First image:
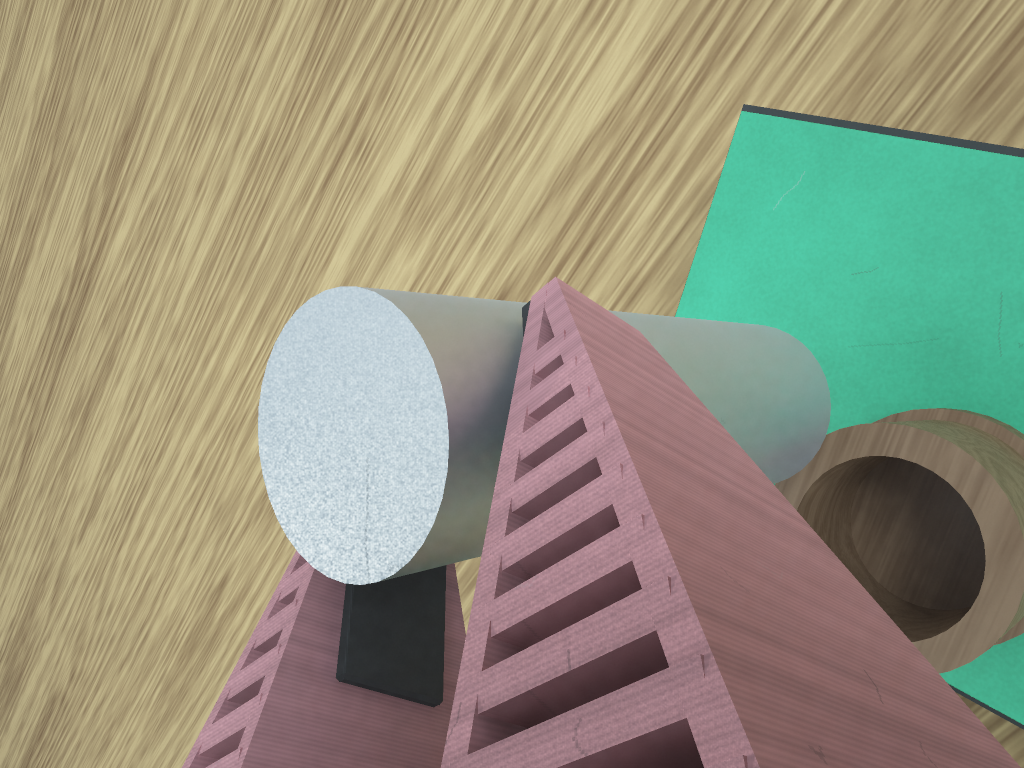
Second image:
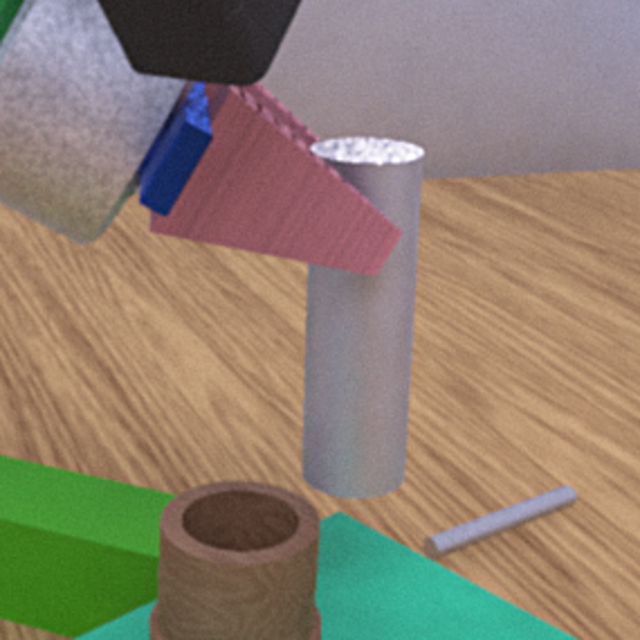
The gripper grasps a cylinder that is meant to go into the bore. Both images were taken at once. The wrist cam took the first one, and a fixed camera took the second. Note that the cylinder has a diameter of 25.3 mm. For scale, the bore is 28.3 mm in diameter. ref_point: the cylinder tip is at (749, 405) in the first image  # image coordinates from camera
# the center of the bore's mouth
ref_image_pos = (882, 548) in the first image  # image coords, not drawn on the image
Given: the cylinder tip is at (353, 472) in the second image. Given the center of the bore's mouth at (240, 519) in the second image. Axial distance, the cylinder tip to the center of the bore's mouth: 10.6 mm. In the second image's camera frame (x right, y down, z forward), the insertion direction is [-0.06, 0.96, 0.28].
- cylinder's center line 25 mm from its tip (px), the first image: (669, 411)
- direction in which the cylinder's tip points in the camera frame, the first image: [0.65, -0.02, 0.76]
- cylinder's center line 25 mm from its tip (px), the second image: (357, 377)
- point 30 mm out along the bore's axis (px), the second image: (246, 404)
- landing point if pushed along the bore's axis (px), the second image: (350, 511)
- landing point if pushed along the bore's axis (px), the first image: (778, 404)
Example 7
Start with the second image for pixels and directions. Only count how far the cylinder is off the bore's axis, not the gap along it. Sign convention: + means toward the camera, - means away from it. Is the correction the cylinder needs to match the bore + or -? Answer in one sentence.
The correction is +.
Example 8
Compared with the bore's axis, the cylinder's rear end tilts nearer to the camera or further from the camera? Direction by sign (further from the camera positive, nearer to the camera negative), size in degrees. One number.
0
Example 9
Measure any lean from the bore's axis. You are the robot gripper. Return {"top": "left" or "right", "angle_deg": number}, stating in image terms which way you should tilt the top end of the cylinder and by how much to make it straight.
{"top": "right", "angle_deg": 2}
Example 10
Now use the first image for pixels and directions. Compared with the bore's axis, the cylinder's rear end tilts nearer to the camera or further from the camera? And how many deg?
0°
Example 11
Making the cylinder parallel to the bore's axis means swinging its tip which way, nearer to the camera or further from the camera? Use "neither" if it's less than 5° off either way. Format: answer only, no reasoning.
neither
